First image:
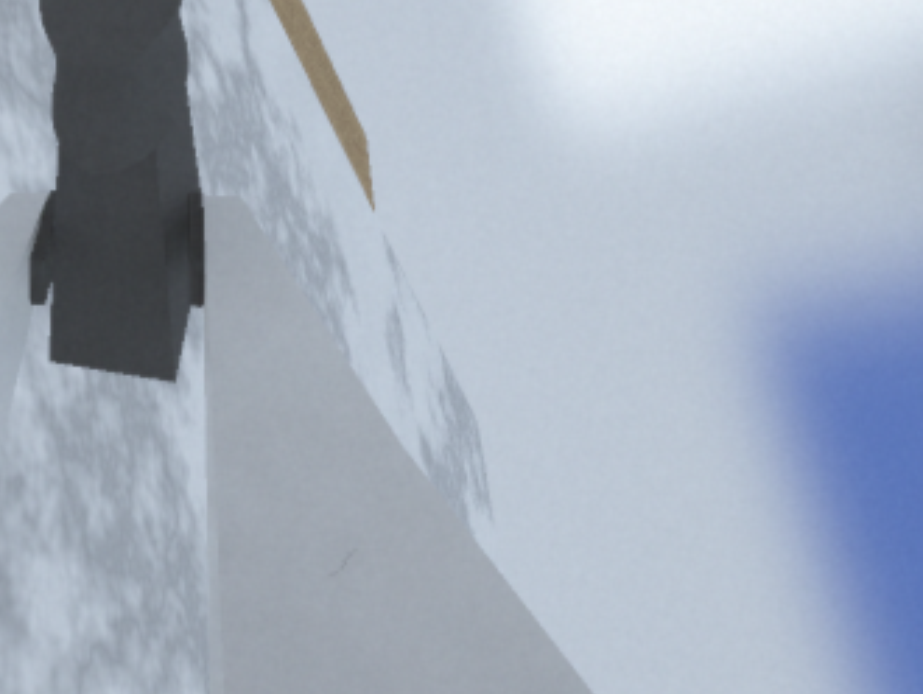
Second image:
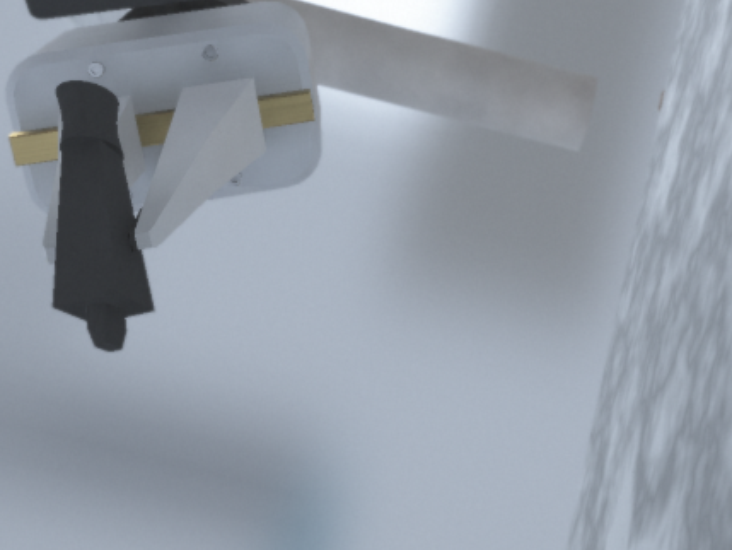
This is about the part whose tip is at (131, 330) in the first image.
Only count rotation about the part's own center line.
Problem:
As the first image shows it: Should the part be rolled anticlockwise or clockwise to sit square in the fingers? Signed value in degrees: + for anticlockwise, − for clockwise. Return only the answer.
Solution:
+9

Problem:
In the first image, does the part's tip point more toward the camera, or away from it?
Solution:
away

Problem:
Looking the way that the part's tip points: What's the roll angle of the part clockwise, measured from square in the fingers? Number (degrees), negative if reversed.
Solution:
+9

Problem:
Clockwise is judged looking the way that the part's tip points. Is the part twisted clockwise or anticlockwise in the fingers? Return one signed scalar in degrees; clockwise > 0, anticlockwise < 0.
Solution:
+9
